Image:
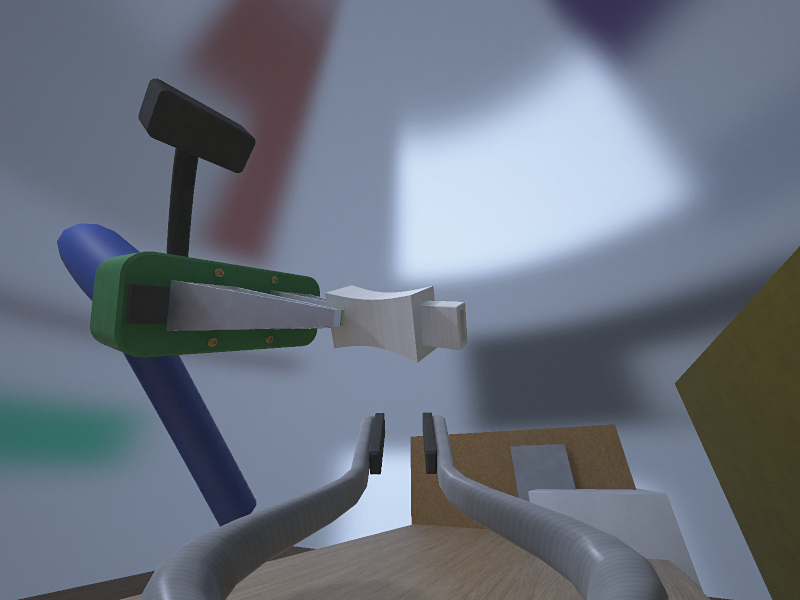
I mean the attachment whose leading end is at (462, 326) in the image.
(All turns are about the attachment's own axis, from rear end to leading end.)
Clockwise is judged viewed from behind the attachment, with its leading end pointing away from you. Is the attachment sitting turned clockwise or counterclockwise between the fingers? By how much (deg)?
17 degrees clockwise
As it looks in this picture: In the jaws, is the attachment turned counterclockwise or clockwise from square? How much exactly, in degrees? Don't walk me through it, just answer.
17 degrees counterclockwise
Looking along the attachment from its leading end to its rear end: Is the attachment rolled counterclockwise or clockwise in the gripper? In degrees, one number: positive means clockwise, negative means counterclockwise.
-17
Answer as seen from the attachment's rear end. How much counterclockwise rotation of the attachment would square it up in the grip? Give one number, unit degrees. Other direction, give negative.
17
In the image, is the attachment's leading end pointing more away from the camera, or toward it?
toward
